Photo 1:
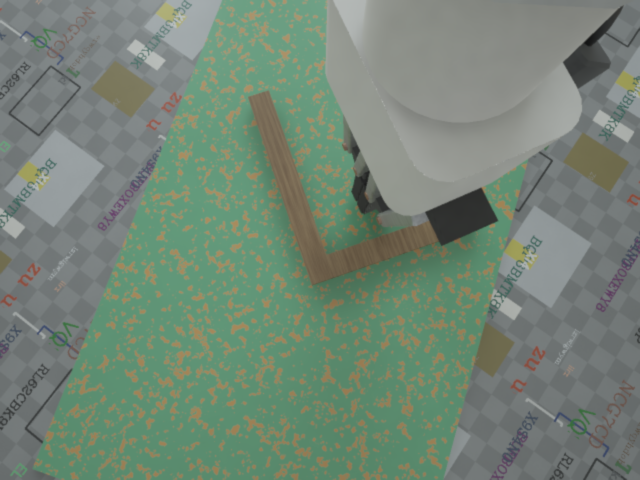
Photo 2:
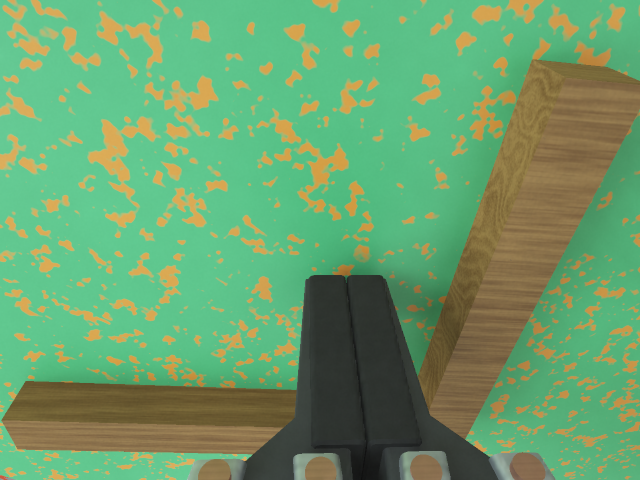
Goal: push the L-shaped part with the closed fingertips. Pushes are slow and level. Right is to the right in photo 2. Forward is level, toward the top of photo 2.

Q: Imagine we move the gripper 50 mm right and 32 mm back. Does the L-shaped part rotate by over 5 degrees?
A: Yes.

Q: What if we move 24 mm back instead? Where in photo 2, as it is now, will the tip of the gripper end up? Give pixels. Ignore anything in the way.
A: (340, 370)

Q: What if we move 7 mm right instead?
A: (372, 308)
